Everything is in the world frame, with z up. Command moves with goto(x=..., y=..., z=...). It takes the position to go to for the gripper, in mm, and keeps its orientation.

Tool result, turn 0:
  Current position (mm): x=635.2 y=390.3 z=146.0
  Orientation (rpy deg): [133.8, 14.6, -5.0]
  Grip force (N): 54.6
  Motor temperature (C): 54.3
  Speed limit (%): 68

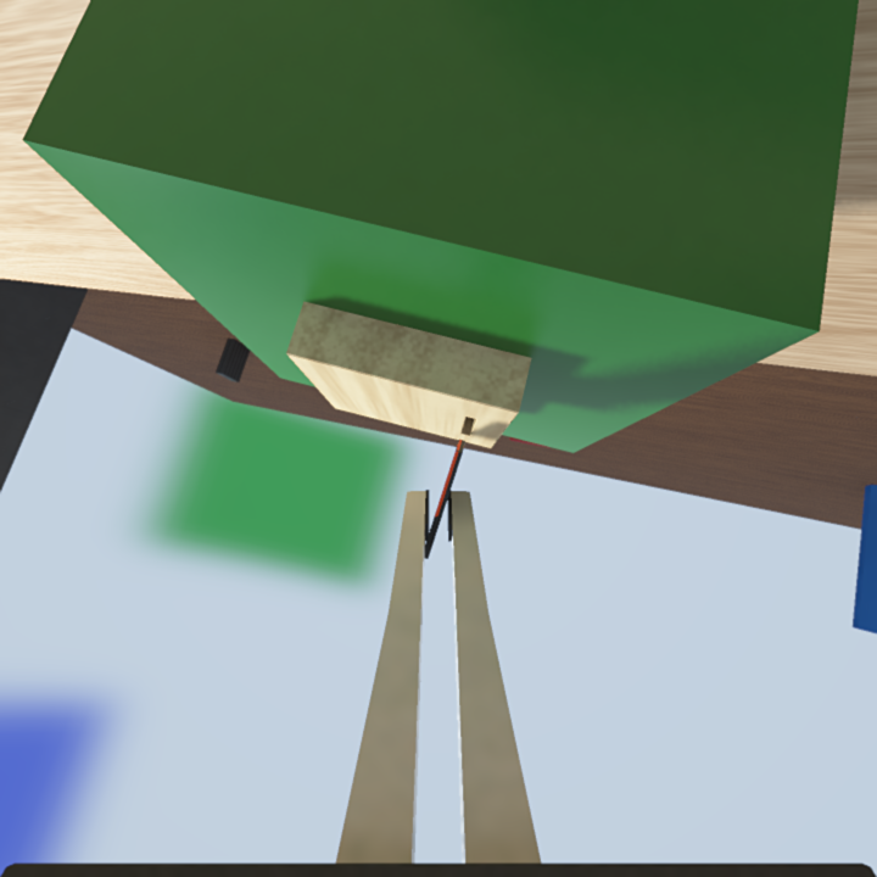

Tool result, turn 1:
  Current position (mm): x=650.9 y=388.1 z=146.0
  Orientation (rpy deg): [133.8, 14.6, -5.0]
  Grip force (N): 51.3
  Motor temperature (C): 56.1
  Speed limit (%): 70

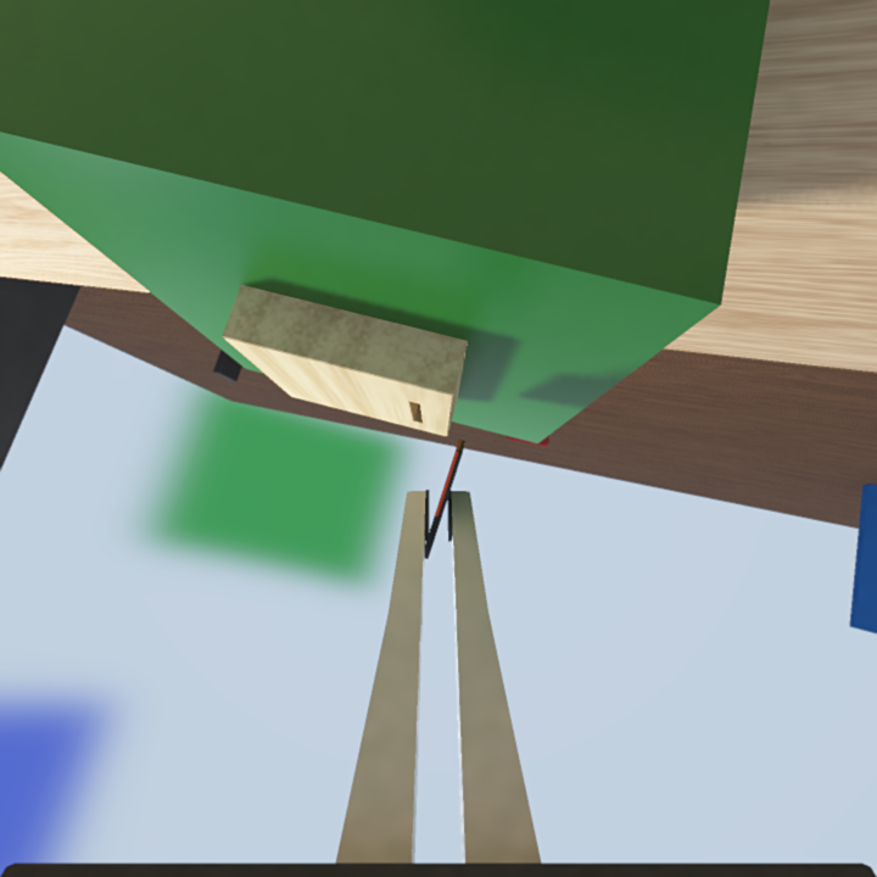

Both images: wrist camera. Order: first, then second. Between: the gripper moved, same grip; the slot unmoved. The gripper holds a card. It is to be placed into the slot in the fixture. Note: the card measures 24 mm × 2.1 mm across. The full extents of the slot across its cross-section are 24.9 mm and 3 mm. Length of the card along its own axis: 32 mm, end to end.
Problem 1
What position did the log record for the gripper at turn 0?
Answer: x=635.2 y=390.3 z=146.0
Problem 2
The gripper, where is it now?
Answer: x=650.9 y=388.1 z=146.0
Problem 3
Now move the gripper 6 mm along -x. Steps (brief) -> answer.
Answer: Now at x=650.9 y=388.1 z=146.0
Move by x=-6.0 y=0.0 z=0.0
x: 650.9 - 6.0 = 644.9
y: 388.1 + 0.0 = 388.1
z: 146.0 + 0.0 = 146.0
Answer: goto(x=644.9, y=388.1, z=146.0)
